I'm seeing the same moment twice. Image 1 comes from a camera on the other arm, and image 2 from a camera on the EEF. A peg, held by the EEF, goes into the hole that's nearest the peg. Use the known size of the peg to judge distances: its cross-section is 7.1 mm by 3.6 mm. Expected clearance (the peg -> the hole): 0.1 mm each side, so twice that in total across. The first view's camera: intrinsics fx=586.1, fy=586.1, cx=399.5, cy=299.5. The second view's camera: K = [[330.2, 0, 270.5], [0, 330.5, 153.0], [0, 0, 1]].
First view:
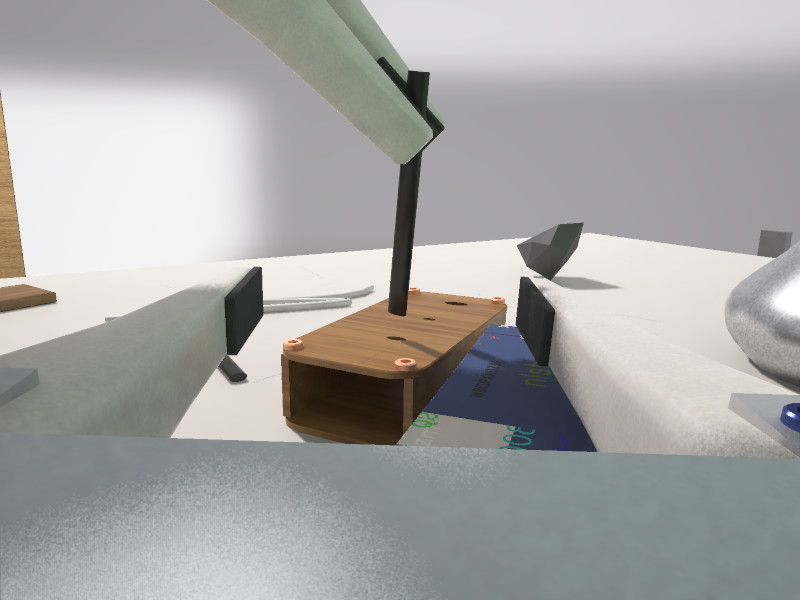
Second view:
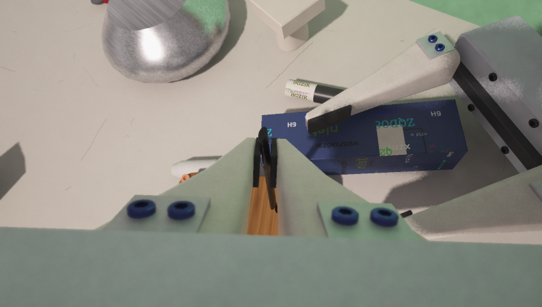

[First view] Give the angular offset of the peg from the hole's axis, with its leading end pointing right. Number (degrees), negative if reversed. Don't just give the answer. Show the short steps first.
Leading end at [396, 313]
50 mm back along its center line: [410, 165]
If it were straight, that would be at [398, 162]
The difference has a component of 11.5 px right
At about 3.16 px/mm, that's 11.5 / 3.16 = 3.6 mm
Its tail end leans asin(3.6 / 50) = 4° that way, so its leading end points left
Final answer: -4

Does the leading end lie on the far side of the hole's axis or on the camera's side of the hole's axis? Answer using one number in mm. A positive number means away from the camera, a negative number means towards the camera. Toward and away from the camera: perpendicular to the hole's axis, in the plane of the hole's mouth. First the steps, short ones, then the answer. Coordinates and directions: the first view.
The first view: leading end at [396, 313], hole at [396, 338]
The second view: leading end at [273, 204], hole at [277, 207]
Let g be the gap along the axis, d the offset away from the first view's camera, and s the offset to the right in the first view
s ≈ 0.1 mm
In the first view it looks 8.7 mm out along the axis: 0.96 g + 0.29 d = 8.7
In the second view it looks -1.5 mm across the axis (right is positive): -0.98 d + 0.21 s = -1.5
Solving: g = 8.6 mm, d = 1.6 mm
Final answer: 1.6

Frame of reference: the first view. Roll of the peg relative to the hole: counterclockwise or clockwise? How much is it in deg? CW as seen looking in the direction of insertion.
Clockwise, 4 deg

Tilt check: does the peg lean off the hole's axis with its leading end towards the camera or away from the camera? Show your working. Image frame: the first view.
If it were straight, the peg would be seen about 75° from end-on
It's seen about 67° from end-on
Its tail end leans 75 - 67 = 8° towards the camera, so its leading end points away from the camera
Final answer: Away

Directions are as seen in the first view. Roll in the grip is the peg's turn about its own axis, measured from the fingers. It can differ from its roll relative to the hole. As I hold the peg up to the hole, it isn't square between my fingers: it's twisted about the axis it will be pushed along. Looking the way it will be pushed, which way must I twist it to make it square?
Counterclockwise

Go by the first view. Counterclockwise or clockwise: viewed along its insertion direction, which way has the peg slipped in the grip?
It has slipped clockwise in the grip.

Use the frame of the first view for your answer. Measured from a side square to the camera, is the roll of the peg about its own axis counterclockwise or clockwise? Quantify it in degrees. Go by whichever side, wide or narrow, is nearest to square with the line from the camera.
Clockwise, 29 deg

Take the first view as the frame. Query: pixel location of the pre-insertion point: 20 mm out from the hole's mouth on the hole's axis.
[397, 281]

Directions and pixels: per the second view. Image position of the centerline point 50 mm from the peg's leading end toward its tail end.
[267, 165]

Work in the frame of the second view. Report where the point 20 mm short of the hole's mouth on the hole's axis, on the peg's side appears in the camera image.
[272, 198]

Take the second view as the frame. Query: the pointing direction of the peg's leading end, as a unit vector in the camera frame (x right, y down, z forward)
[0.06, 0.52, 0.85]

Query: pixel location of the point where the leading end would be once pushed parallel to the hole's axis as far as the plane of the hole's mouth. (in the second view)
[275, 208]

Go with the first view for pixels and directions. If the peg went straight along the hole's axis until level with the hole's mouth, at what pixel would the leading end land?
[396, 337]
